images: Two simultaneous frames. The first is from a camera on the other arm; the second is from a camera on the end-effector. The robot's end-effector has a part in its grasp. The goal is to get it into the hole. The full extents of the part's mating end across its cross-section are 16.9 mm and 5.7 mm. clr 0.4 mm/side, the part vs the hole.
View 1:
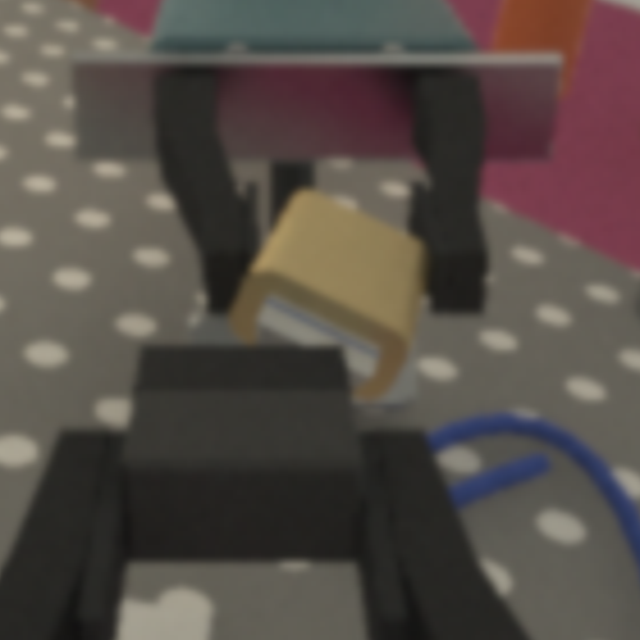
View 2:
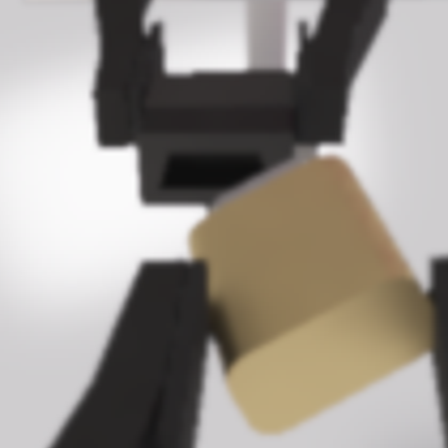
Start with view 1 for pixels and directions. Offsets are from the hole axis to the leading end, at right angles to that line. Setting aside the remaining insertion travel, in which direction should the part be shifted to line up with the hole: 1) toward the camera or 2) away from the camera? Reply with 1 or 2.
1
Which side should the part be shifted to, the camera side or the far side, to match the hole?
The camera side, 4 mm.
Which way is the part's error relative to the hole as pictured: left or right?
Right
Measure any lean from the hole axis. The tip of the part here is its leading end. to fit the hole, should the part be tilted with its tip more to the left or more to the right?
right
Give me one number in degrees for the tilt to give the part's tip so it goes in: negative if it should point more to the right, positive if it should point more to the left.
-15°
